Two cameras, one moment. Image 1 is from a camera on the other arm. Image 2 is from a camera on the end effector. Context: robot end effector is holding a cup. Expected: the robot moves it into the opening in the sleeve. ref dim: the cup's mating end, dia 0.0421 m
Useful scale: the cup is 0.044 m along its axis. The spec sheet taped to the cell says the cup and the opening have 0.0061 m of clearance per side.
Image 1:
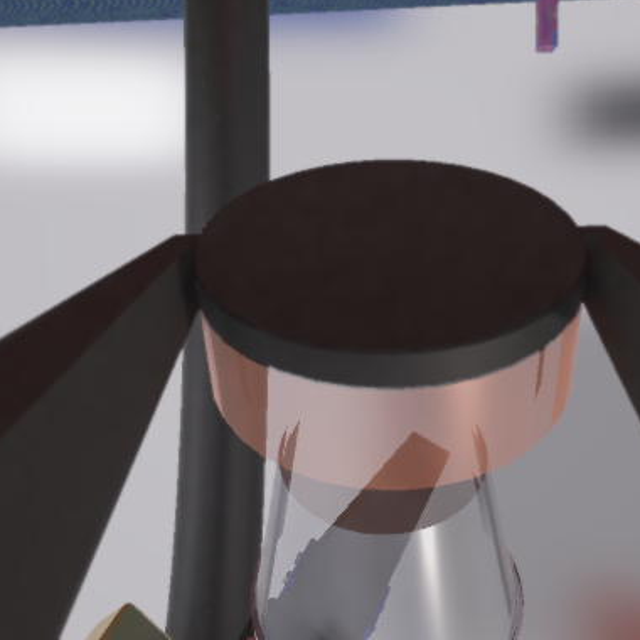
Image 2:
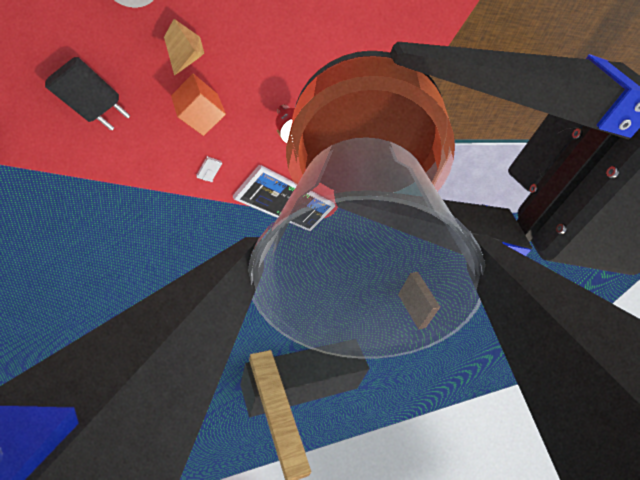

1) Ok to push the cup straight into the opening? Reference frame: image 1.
Yes. It's lined up and straight, so push it straight in.
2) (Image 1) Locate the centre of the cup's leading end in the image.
[382, 448]
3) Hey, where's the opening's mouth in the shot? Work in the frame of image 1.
[388, 353]
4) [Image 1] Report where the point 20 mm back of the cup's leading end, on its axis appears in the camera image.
[383, 517]
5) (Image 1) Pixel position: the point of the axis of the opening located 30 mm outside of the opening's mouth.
[390, 473]
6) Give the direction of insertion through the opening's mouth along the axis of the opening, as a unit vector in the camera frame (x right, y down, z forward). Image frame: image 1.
[-0.04, -0.87, -0.48]
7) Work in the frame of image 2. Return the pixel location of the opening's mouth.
[368, 158]
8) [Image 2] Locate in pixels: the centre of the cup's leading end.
[363, 193]
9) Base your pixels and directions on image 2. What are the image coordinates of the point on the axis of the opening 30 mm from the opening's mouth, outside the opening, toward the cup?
[370, 206]
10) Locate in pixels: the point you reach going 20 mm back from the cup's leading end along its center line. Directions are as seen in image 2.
[363, 232]
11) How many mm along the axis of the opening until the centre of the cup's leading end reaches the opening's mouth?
26.3 mm
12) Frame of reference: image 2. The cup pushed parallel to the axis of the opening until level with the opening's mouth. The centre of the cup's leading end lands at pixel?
[362, 153]
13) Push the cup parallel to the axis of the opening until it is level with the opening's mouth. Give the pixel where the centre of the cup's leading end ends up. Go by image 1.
[379, 343]
